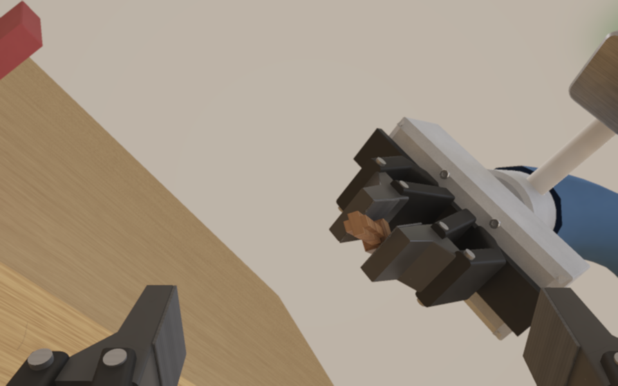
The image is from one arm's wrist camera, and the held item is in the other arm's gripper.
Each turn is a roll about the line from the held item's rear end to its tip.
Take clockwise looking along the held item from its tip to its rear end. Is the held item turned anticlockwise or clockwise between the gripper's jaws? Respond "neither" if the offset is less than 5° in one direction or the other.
clockwise
